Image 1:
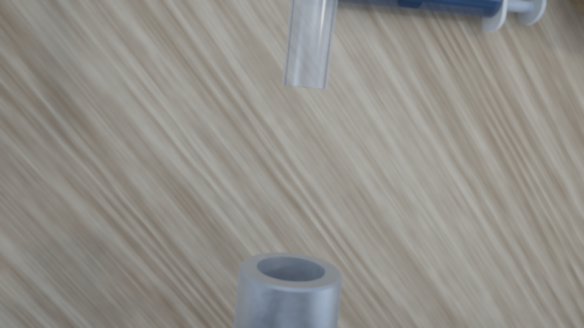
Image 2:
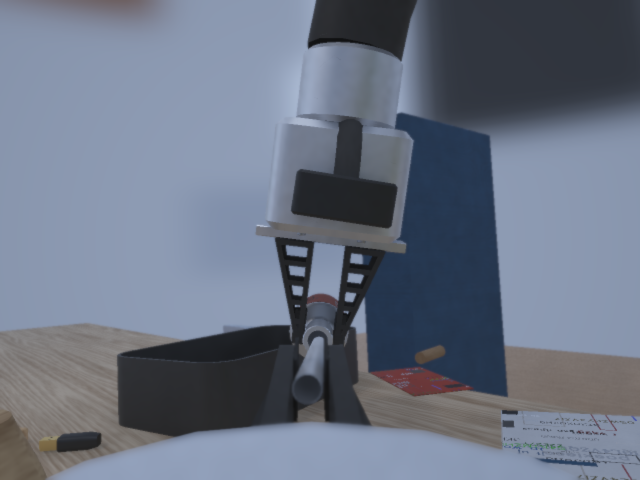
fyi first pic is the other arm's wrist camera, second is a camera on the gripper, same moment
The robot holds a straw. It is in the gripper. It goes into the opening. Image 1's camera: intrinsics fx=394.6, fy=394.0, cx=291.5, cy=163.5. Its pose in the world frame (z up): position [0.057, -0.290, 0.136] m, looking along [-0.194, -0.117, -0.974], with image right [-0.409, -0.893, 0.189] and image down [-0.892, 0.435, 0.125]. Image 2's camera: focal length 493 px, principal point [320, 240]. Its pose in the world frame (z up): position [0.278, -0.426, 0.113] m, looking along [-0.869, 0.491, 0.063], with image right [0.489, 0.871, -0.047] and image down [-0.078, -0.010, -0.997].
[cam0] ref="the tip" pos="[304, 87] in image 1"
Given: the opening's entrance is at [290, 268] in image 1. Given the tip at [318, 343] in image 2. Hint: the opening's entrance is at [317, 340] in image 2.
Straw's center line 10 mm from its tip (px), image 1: [312, 18]
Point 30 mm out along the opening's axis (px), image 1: [308, 89]
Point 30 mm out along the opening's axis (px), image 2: [316, 350]
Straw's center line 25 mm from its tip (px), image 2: [317, 347]
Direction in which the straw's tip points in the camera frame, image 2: [0.02, 0.14, 0.99]
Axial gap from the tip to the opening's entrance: 29.8 mm
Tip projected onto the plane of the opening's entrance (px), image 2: [319, 334]
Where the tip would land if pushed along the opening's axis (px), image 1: [286, 275]

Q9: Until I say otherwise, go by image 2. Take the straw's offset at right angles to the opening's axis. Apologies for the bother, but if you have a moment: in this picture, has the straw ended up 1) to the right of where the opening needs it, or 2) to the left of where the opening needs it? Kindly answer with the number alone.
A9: 1

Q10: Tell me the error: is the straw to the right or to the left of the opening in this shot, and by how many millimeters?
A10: To the right, 1.2 millimeters

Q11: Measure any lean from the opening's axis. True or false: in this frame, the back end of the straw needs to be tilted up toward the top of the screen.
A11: False

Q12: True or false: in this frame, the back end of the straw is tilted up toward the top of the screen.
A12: True

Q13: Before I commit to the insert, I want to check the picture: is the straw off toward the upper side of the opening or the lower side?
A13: It's off toward the upper side in the picture.

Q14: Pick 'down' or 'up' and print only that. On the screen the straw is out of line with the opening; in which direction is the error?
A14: up

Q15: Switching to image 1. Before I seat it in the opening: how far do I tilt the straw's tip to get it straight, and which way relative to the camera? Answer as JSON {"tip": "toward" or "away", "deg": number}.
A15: {"tip": "toward", "deg": 6}

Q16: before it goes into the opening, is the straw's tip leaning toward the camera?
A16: no
